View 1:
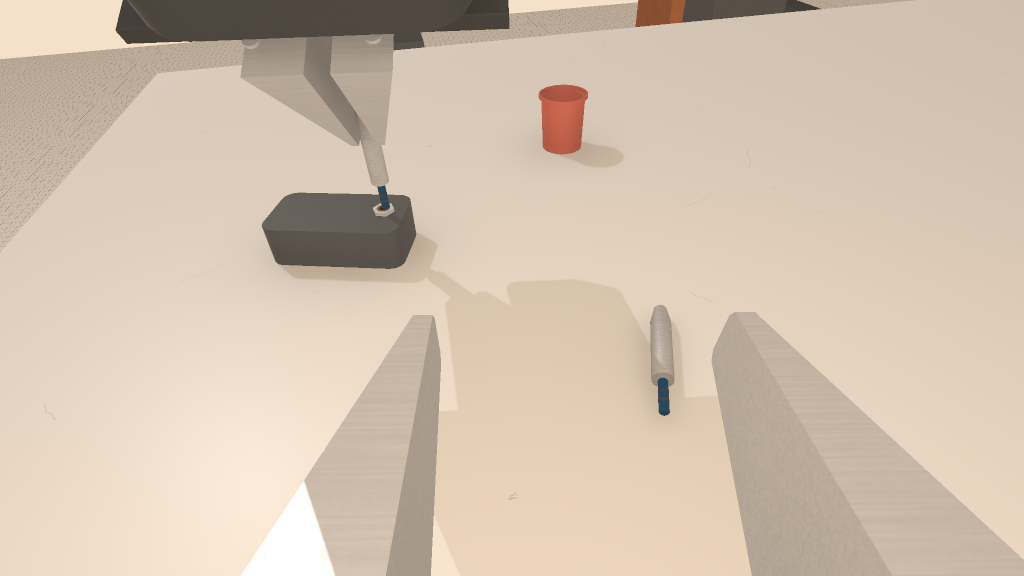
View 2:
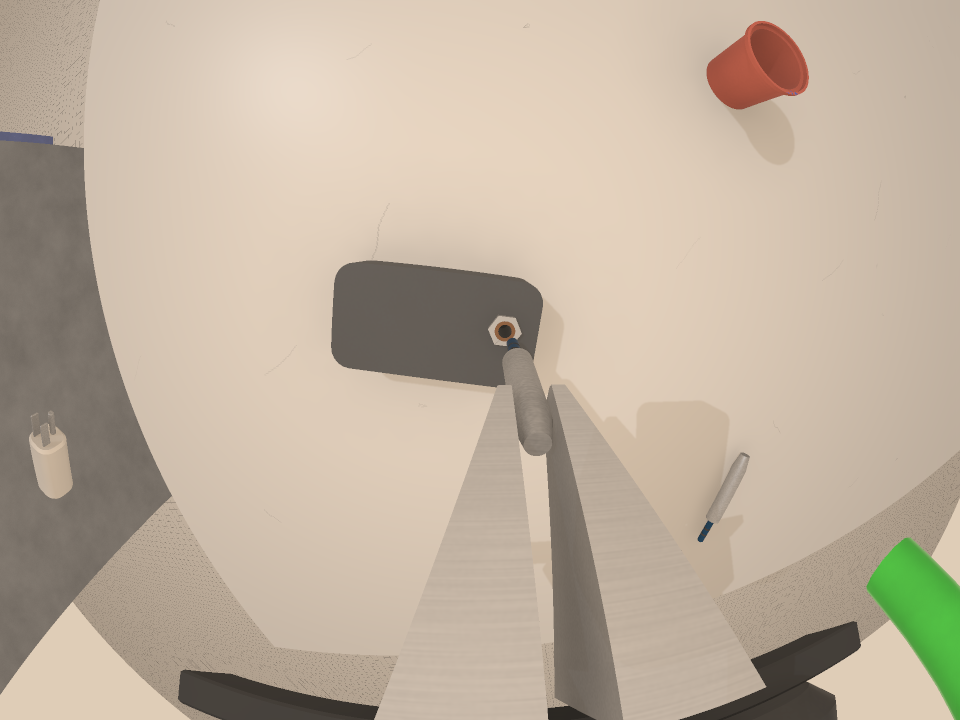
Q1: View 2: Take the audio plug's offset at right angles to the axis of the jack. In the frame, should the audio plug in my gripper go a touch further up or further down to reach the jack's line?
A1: up
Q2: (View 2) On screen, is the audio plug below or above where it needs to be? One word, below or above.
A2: below
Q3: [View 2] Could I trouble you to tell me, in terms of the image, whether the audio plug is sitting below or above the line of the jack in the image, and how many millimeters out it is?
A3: Below, 3 mm
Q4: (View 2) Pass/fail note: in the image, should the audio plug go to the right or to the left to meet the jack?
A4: To the left
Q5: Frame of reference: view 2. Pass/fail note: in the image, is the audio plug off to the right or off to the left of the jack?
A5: Off to the right
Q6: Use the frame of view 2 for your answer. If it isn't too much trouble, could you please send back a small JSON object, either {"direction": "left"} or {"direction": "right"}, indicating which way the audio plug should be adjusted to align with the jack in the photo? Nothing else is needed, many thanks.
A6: {"direction": "left"}
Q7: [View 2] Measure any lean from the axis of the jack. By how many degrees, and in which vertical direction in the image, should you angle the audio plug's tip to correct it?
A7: 6° down
